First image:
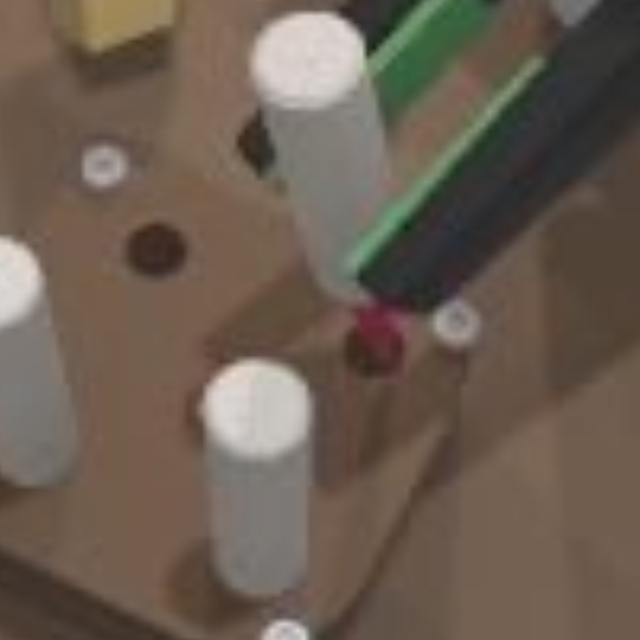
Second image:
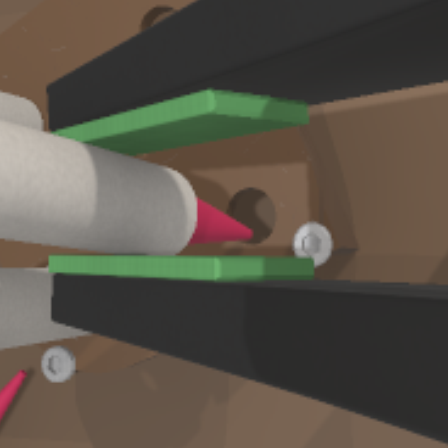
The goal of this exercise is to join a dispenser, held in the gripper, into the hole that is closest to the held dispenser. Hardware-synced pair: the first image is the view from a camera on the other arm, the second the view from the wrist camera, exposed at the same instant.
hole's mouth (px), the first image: (374, 349)
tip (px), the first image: (387, 359)
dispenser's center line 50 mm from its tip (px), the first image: (343, 193)
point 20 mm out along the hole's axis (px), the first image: (381, 284)
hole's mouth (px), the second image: (251, 216)
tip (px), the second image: (247, 234)
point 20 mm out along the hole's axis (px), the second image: (217, 211)
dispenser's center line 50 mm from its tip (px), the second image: (87, 197)
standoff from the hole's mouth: 2 mm
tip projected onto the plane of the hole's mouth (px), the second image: (250, 234)
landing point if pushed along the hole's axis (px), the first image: (386, 364)

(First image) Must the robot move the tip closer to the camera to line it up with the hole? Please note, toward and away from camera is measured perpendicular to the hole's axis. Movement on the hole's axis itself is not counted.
no

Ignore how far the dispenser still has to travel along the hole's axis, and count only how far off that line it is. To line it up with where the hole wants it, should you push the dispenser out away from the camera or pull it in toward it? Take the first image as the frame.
Push out

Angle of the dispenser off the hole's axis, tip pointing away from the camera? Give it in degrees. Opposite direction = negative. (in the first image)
3.3

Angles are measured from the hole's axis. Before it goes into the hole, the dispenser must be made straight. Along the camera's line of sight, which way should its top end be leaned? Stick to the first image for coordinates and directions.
Away from the camera

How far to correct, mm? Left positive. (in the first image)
2 mm

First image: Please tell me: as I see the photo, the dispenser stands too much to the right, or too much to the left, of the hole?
Too much to the right

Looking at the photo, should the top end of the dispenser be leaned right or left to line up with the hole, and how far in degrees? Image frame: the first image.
Right, 8.8°
